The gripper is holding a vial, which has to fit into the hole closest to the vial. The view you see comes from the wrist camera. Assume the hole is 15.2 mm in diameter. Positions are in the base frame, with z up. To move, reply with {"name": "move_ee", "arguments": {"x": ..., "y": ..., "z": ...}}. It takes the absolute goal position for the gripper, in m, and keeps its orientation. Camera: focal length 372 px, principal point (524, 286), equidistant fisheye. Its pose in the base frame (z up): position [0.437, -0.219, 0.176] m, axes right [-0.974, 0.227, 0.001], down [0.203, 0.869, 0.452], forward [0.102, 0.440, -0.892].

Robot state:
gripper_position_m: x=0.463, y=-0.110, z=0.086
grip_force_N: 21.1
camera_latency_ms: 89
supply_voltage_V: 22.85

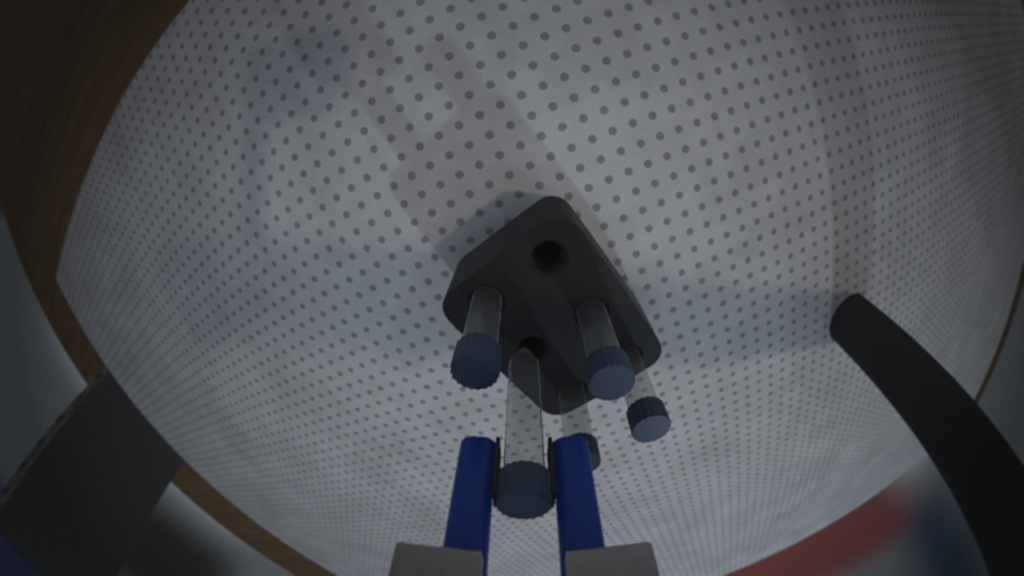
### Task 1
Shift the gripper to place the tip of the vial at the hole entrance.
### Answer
{"name": "move_ee", "arguments": {"x": 0.459, "y": -0.109, "z": 0.086}}
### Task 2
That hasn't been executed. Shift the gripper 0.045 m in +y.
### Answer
{"name": "move_ee", "arguments": {"x": 0.463, "y": -0.065, "z": 0.086}}
